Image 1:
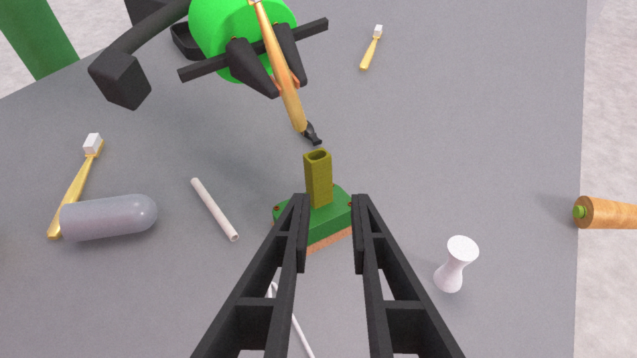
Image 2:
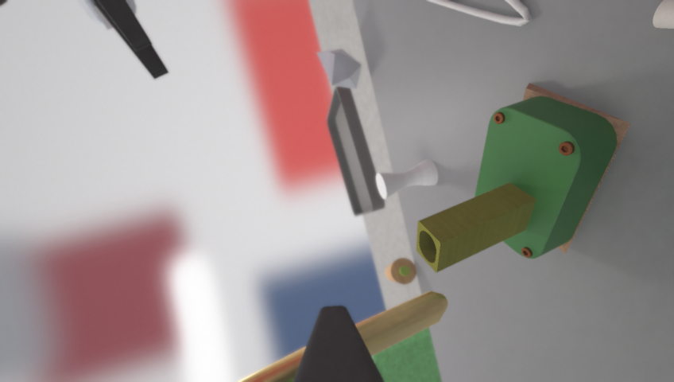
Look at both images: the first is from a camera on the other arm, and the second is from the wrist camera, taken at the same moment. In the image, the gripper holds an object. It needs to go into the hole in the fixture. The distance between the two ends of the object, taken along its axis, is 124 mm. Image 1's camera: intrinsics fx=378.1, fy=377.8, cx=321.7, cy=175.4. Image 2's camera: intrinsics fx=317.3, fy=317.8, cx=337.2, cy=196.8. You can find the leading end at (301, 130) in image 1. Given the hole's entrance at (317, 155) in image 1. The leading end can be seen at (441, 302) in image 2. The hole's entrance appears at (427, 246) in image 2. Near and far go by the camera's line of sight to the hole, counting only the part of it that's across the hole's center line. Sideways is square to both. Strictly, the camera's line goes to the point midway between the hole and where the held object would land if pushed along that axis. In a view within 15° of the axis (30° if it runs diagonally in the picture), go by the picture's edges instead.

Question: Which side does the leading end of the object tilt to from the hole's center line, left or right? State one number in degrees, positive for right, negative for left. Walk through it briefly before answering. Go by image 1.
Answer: Leading end at (301, 130)
50 mm back along its center line: (281, 72)
If it were straight, that would be at (296, 69)
The difference has a component of 14.9 px left
At about 1.43 px/mm, that's 14.9 / 1.43 = 10.4 mm
Its tail end leans asin(10.4 / 50) = 12° that way, so its leading end points right
Final answer: 12
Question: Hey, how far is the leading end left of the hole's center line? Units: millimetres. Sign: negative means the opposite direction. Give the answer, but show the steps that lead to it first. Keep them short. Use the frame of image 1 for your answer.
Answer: Leading end at (301, 130), hole at (317, 155)
Gap along the axis ≈ 10.7 mm
Pushed straight in, it lands at (302, 141)
Its miss has a component of 13.0 px left
Scale that way ≈ 1.28 px/mm
Offset = 13.0 / 1.28 = 10.2 mm
Final answer: 10.2
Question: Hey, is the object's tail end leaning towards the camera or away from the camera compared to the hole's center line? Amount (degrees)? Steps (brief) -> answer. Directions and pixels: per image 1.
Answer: If it were straight, the object would be seen about 59° from end-on
It's seen about 58° from end-on
Its tail end leans 59 - 58 = 1° towards the camera, so its leading end points away from the camera
Final answer: 1° towards
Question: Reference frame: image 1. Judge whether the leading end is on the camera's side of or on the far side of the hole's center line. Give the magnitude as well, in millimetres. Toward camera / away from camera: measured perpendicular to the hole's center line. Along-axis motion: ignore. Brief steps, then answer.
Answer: Image 1: leading end at (301, 130), hole at (317, 155)
Image 2: leading end at (441, 302), hole at (427, 246)
Let g be the gap along the axis, d the offset away from image 1's camera, and s the offset to the right in image 1
s ≈ -10.2 mm
In image 1 it looks 20.3 mm out along the axis: 0.82 g + 0.58 d + 0.01 s = 20.3
In image 2 it looks 18.6 mm across the axis (down is positive): 0.99 d + 0.14 s = 18.6
Solving: g = 10.6 mm, d = 20.2 mm
Final answer: 20.2 mm to the far side
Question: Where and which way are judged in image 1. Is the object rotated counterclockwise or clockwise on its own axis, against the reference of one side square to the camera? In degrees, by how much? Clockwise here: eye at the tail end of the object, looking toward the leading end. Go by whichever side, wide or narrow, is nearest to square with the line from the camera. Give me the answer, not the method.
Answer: 18° counterclockwise
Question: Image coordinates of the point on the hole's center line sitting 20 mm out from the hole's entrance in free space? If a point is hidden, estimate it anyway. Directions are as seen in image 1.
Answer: (315, 132)
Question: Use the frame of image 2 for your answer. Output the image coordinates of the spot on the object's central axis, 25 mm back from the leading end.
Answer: (380, 331)
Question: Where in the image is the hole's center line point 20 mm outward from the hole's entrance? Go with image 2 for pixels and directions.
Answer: (383, 266)
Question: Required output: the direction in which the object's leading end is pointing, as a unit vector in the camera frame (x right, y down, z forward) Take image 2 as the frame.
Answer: [0.88, -0.22, 0.42]
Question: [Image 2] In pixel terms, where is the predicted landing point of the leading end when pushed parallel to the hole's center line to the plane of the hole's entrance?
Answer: (467, 289)
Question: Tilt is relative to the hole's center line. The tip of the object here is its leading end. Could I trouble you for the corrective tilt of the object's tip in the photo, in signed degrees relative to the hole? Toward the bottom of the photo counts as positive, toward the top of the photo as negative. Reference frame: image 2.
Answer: -2°
